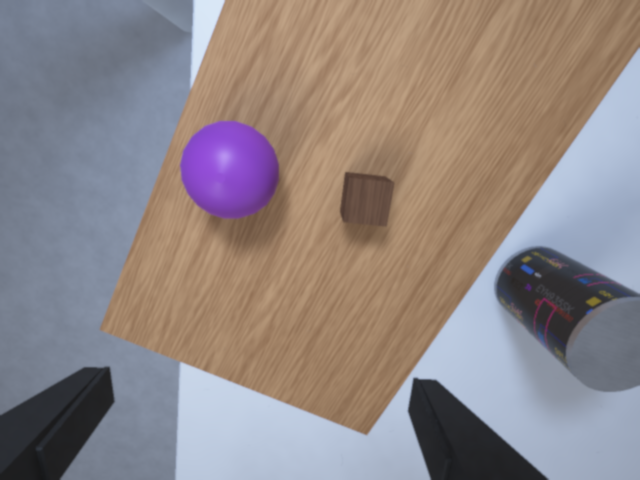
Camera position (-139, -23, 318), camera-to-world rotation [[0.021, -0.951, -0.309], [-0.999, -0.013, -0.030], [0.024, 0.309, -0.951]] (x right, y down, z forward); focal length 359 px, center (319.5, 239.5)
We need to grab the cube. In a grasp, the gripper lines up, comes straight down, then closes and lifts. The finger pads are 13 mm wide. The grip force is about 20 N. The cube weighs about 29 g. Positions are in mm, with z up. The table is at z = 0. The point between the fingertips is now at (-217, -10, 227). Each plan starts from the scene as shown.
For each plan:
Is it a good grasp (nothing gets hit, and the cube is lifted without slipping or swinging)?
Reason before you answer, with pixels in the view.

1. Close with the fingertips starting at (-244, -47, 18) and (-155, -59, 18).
Open fingertips: (336, 248) and (355, 144)
Their height above the table: 18 mm
Way in: clear.
The fingers overlap it by 18 mm from their tips.
Width at the pads: 36 mm
Once gripped, the pads press on it head-on.
Weight: about 29 g
Center of mass: (365, 198), 16 mm horizontally from the middle of where it's gripped
The pads can hold that.
Answer: Yes

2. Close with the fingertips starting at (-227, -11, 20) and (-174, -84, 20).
Open fingertips: (295, 229) and (383, 168)
Their height above the table: 20 mm
Way in: clear.
The fingers overlap it by 16 mm from their tips.
They meet a corner or a slope.
That's too steep for friction to hold.
Answer: No

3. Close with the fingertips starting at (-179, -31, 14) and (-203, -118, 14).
Open fingertips: (319, 172) and (419, 202)
Their height above the table: 14 mm
Way in: clear.
The fingers overlap it by 22 mm from their tips.
Width at the pads: 37 mm
Once gripped, the pads press on it head-on.
Weight: about 29 g
Center of mass: (365, 198), 10 mm horizontally from the middle of where it's gripped
The pads can hold that.
Answer: Yes
